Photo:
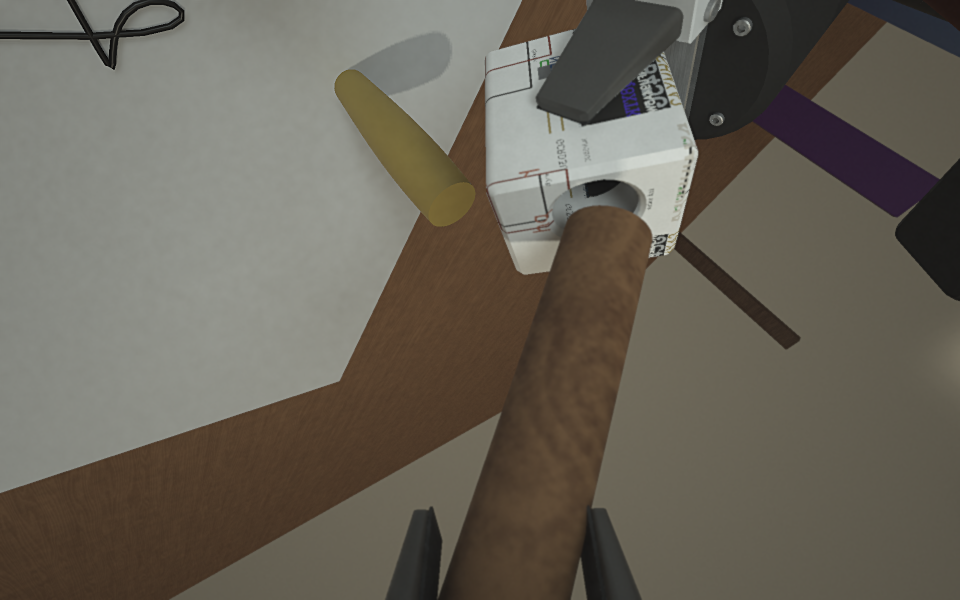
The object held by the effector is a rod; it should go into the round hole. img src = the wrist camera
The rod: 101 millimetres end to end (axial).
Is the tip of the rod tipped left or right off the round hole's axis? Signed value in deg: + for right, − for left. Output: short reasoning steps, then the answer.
Tip at (607,234)
50 mm back along its center line: (559,402)
If it were straight, that would be at (639,414)
The difference has a component of 76.5 px left
At about 4.43 px/mm, that's 76.5 / 4.43 = 17.3 mm
Its back end leans asin(17.3 / 50) = 20° that way, so its tip points right
Answer: 20
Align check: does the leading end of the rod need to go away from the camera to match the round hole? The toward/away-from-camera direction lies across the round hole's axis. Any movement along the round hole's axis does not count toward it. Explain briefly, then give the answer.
Tip at (607,234), round hole at (595,213)
Gap along the axis ≈ 6.5 mm
Pushed straight in, it lands at (604,215)
Its miss has a component of 3.9 px away from the camera
Scale that way ≈ 2.07 px/mm
Offset = 3.9 / 2.07 = 1.9 mm
Answer: No
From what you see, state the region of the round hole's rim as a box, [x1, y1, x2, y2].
[552, 184, 639, 238]
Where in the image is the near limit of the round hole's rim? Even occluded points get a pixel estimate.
(589,186)
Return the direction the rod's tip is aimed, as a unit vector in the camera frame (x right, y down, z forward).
[0.35, -0.85, 0.40]
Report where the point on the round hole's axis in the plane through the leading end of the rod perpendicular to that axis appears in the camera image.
(598,232)
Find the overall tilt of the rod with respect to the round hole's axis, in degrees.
21 degrees
